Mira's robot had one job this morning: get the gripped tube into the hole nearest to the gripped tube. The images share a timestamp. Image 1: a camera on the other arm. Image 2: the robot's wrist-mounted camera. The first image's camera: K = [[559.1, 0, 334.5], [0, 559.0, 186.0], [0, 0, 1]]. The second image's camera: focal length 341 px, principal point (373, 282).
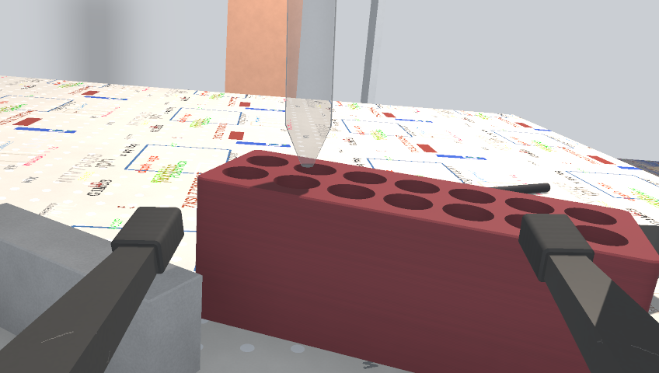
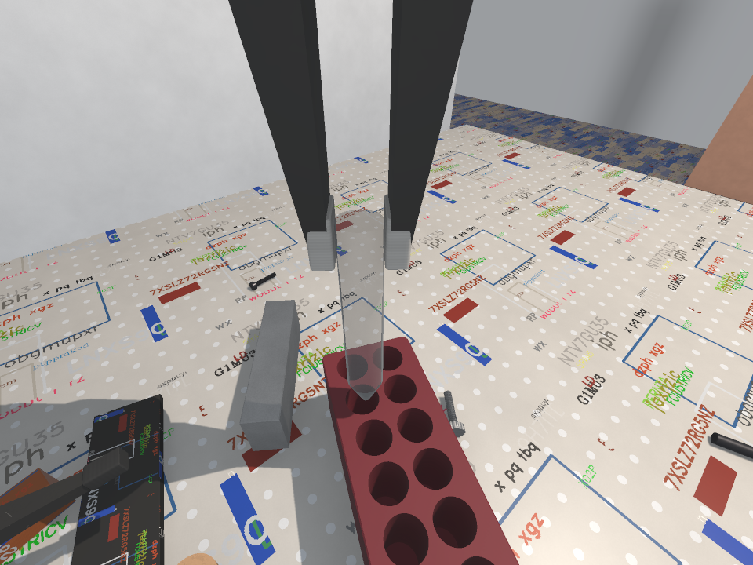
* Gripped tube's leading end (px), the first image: (307, 165)
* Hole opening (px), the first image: (297, 181)
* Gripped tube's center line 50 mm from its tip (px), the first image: (310, 43)
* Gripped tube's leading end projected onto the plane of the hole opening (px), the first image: (305, 182)
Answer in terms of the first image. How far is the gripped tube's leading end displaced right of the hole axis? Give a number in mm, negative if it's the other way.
3.7
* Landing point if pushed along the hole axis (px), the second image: (366, 403)
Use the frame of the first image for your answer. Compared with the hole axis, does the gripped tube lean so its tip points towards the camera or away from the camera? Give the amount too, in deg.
Towards, 1°
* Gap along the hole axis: 7.2 mm
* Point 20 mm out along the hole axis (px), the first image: (300, 135)
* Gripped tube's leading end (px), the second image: (365, 396)
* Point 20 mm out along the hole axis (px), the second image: (361, 379)
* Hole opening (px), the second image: (362, 398)
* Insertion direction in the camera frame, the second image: [0.00, 0.76, 0.65]
